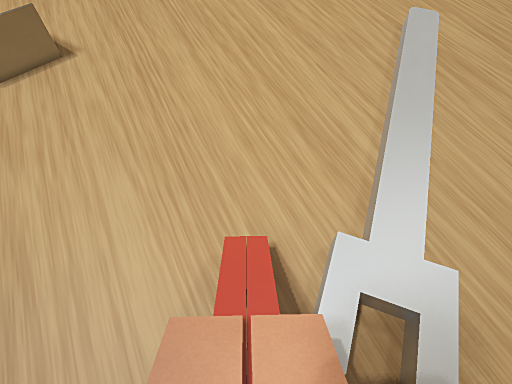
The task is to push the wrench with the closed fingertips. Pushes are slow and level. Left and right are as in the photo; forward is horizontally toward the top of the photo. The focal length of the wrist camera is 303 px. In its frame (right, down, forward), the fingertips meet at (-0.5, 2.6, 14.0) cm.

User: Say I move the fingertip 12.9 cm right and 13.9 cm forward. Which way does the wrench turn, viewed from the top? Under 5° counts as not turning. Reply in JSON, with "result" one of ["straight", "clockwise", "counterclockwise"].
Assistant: {"result": "clockwise"}
